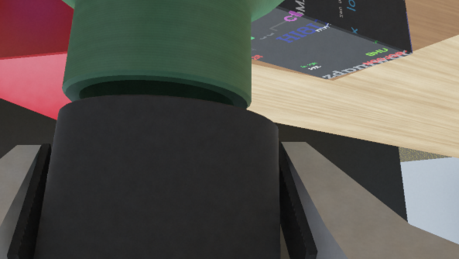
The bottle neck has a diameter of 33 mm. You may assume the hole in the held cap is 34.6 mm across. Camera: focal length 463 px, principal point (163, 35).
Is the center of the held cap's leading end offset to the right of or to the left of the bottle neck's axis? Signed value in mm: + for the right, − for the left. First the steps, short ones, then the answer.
Leading end at (167, 124), bottle neck at (156, 103)
Gap along the axis ≈ 2.9 mm
Pushed straight on, it lands at (168, 109)
Its miss has a component of 12.6 px to the right
Scale that way ≈ 5.56 px/mm
Offset = 12.6 / 5.56 = 2.3 mm
Final answer: 2.3

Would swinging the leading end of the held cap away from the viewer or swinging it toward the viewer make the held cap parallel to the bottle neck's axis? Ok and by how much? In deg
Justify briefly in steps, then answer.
If it were straight, the held cap would be seen about 78° from end-on
It's seen about 78° from end-on
Its tail end leans 78 - 78 = 0°
Final answer: 0°

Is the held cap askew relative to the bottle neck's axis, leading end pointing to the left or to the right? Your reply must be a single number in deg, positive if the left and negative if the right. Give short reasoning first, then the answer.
Leading end at (167, 124)
20 mm back along its center line: (158, 245)
If it were straight, that would be at (159, 245)
The difference has a component of 1.5 px to the left
At about 6.08 px/mm, that's 1.5 / 6.08 = 0.2 mm
Its tail end leans asin(0.2 / 20) = 1° that way, so its leading end points to the right
Final answer: -1

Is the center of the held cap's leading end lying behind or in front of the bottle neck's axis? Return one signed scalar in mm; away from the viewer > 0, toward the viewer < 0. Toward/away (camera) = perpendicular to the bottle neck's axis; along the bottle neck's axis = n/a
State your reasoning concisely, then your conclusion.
Leading end at (167, 124), bottle neck at (156, 103)
Gap along the axis ≈ 2.9 mm
Pushed straight on, it lands at (168, 109)
Its miss has a component of 5.1 px away from the viewer
Scale that way ≈ 1.35 px/mm
Offset = 5.1 / 1.35 = 3.8 mm
Final answer: 3.8
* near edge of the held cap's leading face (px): (171, 95)
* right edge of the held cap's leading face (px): (274, 133)
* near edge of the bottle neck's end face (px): (156, 75)
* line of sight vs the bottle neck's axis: 76°
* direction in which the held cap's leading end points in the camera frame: [0.08, -0.92, 0.39]
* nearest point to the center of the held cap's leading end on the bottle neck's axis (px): (154, 119)
